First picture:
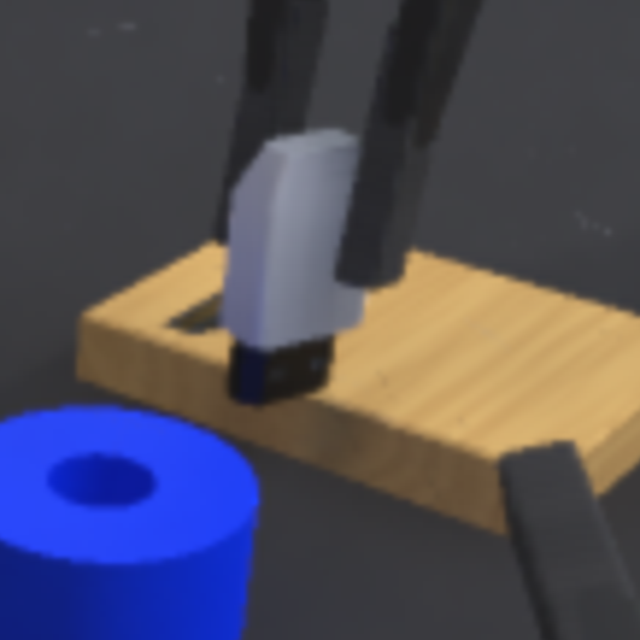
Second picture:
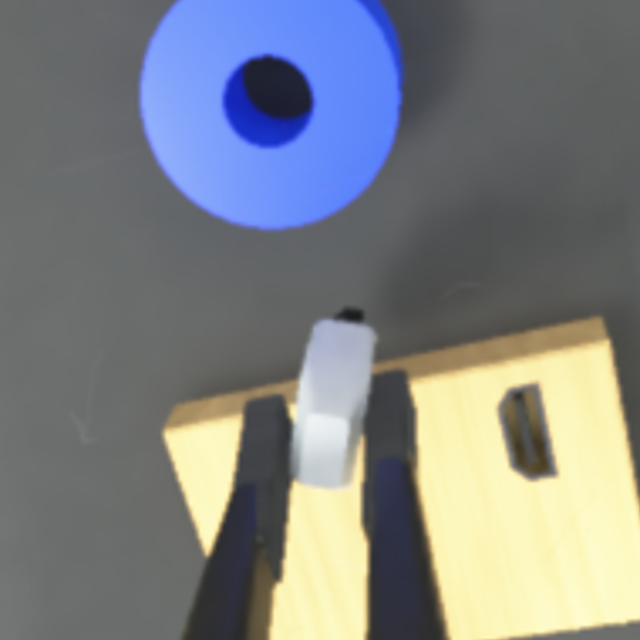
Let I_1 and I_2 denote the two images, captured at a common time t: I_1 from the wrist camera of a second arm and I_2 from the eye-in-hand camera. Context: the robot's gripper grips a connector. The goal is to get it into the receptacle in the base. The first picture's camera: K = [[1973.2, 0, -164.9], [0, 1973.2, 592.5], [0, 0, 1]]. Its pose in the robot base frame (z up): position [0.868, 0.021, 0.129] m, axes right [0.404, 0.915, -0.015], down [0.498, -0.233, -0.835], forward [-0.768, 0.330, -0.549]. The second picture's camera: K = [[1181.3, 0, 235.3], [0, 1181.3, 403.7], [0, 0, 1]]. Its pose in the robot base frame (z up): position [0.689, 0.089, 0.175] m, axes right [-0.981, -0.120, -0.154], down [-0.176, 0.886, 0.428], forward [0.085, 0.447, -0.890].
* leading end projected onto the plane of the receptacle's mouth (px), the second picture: (344, 341)
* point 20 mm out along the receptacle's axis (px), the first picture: (230, 174)

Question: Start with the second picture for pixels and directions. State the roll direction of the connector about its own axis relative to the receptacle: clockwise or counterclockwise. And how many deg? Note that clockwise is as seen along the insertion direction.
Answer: clockwise, 22°

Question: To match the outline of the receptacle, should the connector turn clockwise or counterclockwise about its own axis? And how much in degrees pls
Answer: counterclockwise, 22°

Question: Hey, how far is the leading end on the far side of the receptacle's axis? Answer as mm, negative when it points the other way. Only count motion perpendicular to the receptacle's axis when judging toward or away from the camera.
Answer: -15.2

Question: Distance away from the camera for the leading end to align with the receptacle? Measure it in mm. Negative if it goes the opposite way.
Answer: 15.2
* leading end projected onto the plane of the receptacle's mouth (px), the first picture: (279, 418)
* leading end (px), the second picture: (342, 350)
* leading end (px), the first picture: (282, 392)
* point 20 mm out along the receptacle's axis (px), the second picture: (535, 500)
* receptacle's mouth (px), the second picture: (526, 434)

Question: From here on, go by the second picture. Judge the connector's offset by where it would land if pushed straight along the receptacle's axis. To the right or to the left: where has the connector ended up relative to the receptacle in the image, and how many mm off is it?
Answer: To the left, 27.2 mm
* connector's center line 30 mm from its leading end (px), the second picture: (325, 443)
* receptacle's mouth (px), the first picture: (216, 312)

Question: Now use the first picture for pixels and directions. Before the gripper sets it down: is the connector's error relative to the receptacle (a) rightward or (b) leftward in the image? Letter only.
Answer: a

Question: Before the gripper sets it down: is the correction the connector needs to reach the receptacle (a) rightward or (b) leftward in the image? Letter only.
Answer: b
